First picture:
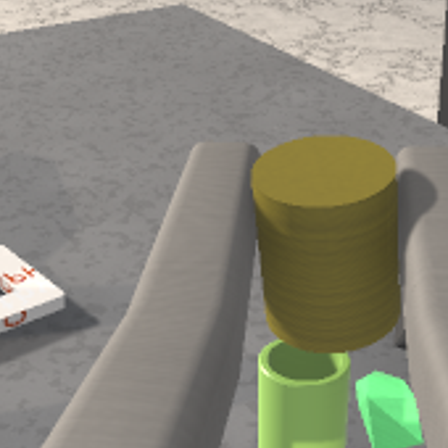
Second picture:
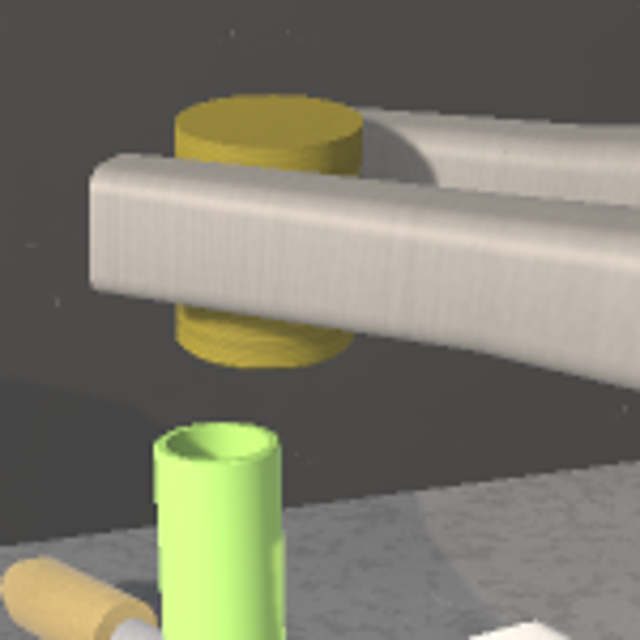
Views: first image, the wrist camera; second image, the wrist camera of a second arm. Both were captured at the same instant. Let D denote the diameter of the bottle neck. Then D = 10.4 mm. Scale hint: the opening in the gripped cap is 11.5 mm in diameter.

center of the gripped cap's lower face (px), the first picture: [333, 313]
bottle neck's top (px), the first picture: [304, 359]
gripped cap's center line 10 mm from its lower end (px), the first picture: [328, 235]
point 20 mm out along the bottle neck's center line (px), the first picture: [310, 202]
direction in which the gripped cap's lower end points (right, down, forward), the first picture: [0.04, 0.92, 0.38]
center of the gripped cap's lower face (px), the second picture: [264, 336]
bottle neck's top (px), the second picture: [217, 442]
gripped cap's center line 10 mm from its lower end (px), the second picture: [266, 217]
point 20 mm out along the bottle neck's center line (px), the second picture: [208, 199]
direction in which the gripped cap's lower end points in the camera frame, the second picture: [0.02, 0.88, 0.47]
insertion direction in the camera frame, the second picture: [0.06, 0.93, 0.37]
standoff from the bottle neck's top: 8 mm
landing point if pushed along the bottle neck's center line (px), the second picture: [266, 434]
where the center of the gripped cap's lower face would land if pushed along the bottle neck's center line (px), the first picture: [330, 376]
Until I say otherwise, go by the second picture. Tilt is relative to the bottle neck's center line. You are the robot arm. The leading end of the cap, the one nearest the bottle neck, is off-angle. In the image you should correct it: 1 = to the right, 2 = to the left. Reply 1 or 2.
1
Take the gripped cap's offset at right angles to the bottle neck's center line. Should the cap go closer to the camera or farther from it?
Closer
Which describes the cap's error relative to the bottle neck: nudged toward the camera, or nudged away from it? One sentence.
It's nudged away from the camera.
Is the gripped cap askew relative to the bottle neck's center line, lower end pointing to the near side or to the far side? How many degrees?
6.7° to the far side
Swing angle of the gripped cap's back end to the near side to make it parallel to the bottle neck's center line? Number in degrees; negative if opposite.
-6.7
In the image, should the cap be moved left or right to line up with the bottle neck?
Left
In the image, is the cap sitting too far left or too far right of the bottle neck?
Right
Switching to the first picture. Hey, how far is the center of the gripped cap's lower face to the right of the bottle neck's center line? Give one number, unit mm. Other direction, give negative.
3
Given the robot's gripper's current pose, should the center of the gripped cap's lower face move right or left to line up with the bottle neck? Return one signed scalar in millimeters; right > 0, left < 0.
-3
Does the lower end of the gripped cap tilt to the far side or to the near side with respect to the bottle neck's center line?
far side
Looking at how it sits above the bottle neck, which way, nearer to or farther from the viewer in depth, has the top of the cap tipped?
Toward the viewer
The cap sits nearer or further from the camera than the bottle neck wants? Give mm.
Nearer, 3 mm.
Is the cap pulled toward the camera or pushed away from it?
pulled
